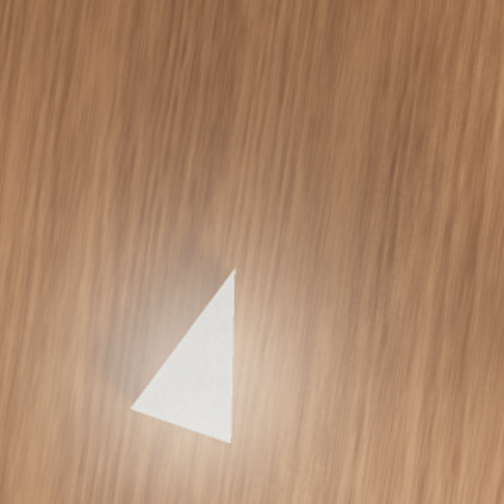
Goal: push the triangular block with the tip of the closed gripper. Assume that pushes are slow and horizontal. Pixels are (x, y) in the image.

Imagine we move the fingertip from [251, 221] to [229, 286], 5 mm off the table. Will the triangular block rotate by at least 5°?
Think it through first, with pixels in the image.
In the image, it goes mostly down.
The center of mass is at [198, 374].
The push's line passes through the center of mass.
Pushing down, through the center of mass, slides it with almost no turn.
Answer: No.
